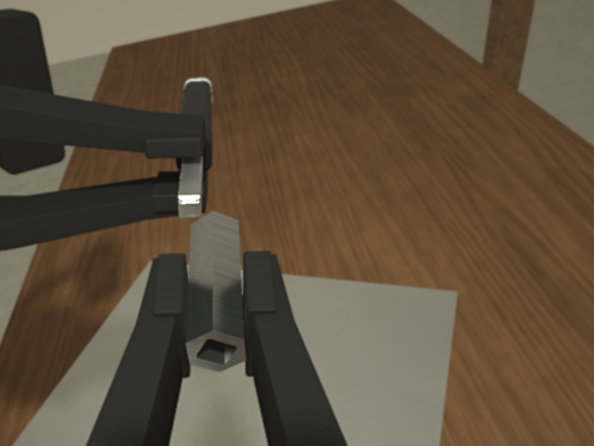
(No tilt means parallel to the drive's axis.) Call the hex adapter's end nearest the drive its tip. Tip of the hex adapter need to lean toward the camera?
No
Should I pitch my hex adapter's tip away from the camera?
Yes.
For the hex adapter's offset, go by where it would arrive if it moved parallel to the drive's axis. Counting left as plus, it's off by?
-7 mm
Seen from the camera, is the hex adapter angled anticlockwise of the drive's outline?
No
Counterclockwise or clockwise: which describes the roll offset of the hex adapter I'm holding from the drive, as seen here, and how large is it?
Clockwise, 26°.
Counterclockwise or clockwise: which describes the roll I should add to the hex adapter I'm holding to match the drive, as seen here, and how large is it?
Counterclockwise, 26°.
